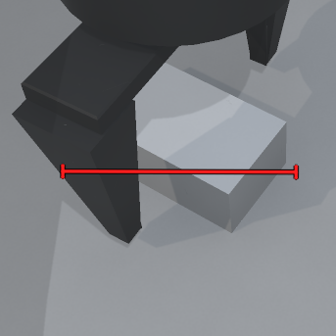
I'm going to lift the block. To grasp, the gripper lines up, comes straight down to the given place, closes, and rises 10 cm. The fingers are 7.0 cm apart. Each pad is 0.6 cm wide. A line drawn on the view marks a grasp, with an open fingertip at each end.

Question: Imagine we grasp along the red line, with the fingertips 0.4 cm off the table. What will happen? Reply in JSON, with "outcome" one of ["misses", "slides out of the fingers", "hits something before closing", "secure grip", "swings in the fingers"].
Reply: {"outcome": "slides out of the fingers"}
